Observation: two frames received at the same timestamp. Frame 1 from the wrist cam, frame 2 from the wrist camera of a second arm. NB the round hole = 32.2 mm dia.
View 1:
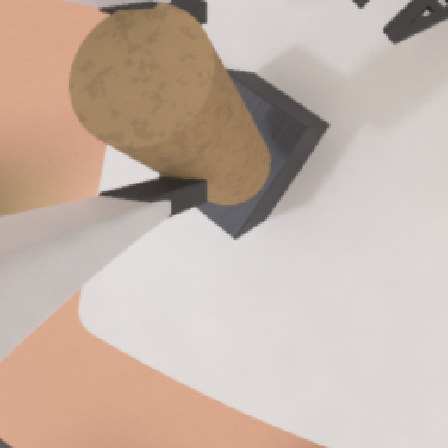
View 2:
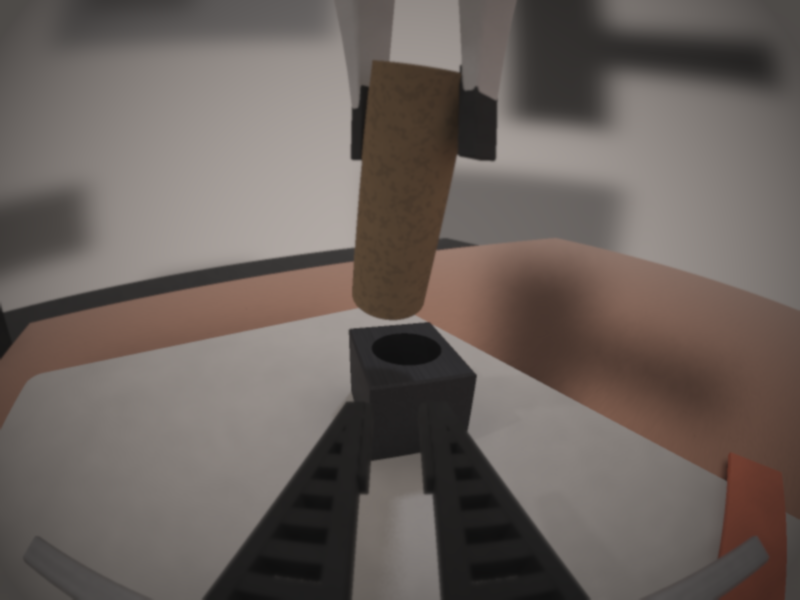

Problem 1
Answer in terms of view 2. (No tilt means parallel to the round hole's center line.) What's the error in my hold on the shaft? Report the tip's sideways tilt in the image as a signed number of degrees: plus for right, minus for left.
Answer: -6°
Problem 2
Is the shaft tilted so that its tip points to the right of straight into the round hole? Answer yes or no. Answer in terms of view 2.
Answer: no
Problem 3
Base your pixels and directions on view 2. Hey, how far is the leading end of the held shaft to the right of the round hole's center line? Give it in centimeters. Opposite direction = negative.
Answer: -0.8
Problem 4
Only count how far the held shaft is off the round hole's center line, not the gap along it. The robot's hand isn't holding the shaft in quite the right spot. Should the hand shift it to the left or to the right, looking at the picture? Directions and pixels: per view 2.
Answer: It should shift it to the right.
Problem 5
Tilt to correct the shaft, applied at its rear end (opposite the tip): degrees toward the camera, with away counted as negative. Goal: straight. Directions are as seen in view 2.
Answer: -21°
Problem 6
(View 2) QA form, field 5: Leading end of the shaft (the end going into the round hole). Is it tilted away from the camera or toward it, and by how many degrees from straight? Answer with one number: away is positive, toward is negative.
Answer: 21°
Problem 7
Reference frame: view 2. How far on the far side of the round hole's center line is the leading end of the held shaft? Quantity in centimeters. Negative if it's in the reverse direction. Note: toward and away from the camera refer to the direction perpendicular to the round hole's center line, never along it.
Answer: -1.0
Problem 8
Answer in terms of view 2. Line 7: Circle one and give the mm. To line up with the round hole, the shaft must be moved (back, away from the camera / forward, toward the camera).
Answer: Back, away from the camera, 10 mm
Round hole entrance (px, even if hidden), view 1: [226, 155]
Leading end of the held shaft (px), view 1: [228, 163]
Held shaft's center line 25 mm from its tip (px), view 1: [211, 146]
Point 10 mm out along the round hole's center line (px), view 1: [216, 157]
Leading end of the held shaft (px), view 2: [388, 294]
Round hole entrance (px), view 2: [406, 347]
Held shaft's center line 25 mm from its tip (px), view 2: [396, 241]
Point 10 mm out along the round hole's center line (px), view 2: [407, 328]
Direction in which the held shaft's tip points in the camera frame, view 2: [-0.13, 0.75, 0.65]
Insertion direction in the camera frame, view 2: [-0.02, 0.94, 0.34]
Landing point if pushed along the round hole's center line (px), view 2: [387, 358]
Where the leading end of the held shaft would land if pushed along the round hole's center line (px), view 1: [257, 155]
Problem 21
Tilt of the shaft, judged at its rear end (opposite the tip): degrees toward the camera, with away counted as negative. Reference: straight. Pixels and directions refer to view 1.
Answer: 16°
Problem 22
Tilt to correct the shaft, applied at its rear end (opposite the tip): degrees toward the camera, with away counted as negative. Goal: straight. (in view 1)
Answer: -16°
